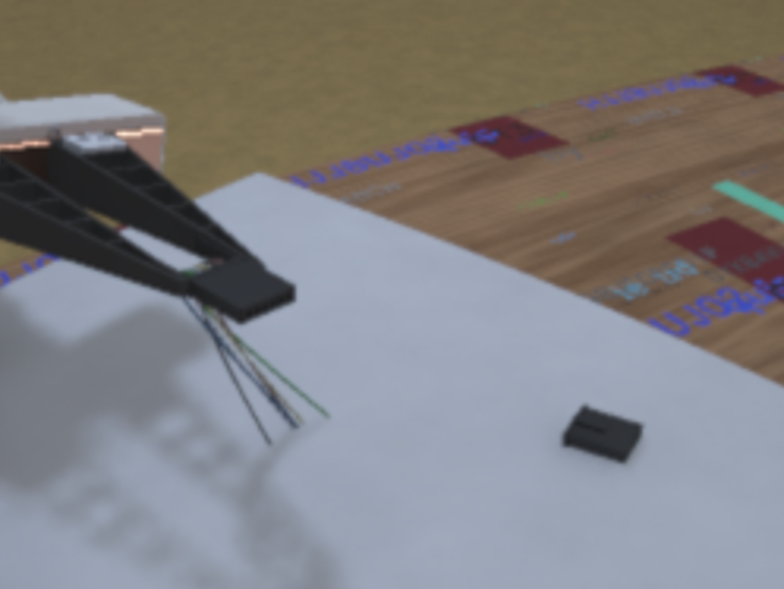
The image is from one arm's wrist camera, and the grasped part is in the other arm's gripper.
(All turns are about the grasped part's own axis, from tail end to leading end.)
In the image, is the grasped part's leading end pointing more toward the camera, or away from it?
Toward
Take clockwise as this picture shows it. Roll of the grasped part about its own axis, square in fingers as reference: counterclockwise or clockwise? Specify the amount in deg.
Counterclockwise, 11°
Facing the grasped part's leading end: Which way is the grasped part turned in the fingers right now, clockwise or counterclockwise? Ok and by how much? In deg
Counterclockwise, 11°
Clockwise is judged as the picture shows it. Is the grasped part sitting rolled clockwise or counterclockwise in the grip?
Counterclockwise
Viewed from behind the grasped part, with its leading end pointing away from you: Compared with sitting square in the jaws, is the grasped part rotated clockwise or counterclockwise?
Clockwise
